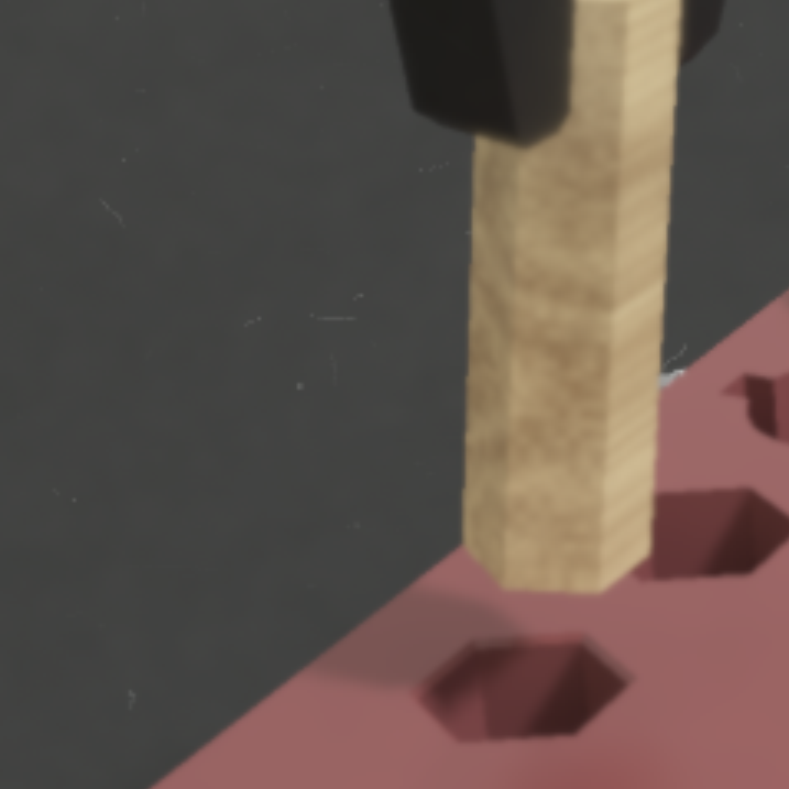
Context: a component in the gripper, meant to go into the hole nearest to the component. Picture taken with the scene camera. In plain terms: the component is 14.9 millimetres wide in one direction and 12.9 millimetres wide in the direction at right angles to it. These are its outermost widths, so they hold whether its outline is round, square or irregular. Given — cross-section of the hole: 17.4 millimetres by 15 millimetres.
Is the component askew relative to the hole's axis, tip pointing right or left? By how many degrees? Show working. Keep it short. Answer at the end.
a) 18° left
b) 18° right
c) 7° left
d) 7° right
Tip at [556, 549]
30 mm back along its center line: [570, 209]
If it were straight, that would be at [523, 205]
The difference has a component of 46.8 px right
At about 13.08 px/mm, that's 46.8 / 13.08 = 3.6 mm
Its top leans asin(3.6 / 30) = 7° that way, so its tip points left
Final answer: c
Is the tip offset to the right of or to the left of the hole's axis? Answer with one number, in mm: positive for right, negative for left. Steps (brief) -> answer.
Tip at [556, 549], hole at [522, 685]
Gap along the axis ≈ 11.5 mm
Pushed straight in, it lands at [568, 673]
Its miss has a component of 46.5 px right
Scale that way ≈ 12.35 px/mm
Offset = 46.5 / 12.35 = 3.8 mm
Final answer: 3.8
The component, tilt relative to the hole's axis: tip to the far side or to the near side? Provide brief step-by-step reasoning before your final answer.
If it were straight, the component would be seen about 62° from end-on
It's seen about 60° from end-on
Its top leans 62 - 60 = 2° to the near side, so its tip points to the far side
Final answer: Far side
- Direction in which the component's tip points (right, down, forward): [-0.08, 0.92, 0.38]
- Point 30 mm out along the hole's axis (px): [488, 351]
